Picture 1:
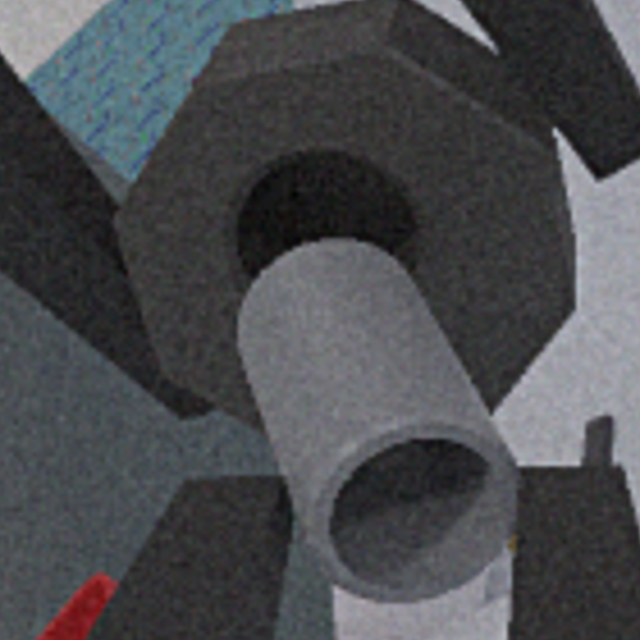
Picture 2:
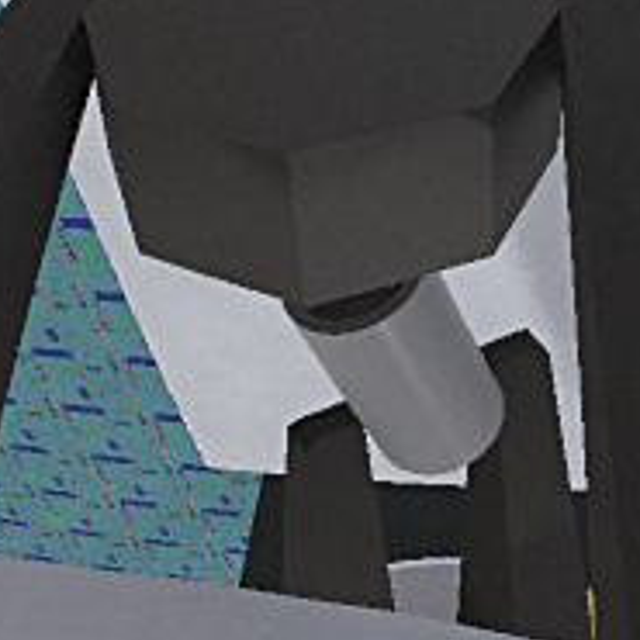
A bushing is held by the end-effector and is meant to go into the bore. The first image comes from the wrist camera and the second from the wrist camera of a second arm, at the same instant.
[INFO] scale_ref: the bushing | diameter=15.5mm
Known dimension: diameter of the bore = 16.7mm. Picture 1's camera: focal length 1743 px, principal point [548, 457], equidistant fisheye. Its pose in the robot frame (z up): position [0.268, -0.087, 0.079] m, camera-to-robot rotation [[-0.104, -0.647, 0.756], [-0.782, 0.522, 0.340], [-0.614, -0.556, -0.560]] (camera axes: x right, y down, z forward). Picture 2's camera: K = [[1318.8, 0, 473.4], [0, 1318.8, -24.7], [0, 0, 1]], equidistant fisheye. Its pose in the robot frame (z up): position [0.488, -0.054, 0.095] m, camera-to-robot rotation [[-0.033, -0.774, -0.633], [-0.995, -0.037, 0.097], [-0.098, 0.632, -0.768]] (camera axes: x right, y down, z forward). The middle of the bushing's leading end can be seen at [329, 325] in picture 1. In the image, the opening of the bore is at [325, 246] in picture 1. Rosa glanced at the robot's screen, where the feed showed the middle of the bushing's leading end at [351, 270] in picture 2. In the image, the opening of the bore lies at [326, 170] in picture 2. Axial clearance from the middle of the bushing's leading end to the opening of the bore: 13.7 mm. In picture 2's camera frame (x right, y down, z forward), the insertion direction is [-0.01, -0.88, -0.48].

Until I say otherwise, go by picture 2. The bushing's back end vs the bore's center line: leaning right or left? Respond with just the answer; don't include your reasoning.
Right
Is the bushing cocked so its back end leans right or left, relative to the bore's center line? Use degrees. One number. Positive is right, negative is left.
17
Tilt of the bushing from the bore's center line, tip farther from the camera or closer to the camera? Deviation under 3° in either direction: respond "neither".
Closer
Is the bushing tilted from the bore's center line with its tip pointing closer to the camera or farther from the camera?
Closer
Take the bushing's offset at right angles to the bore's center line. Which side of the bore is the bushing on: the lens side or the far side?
the far side
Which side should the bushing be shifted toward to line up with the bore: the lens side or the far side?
the lens side
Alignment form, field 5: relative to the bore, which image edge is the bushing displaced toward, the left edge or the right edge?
Right edge
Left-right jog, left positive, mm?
1.6 mm
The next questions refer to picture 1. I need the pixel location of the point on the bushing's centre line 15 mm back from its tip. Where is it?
[370, 414]
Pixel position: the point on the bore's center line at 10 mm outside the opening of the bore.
[311, 297]
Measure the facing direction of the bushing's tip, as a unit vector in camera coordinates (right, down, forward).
[-0.31, -0.51, 0.80]
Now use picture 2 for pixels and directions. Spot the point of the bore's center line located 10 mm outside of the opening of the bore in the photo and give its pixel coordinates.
[334, 252]
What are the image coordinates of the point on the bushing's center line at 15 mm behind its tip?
[400, 352]
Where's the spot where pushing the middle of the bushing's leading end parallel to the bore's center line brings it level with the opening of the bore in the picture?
[341, 160]
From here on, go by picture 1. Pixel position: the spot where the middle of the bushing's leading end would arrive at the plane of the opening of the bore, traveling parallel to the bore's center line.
[348, 253]
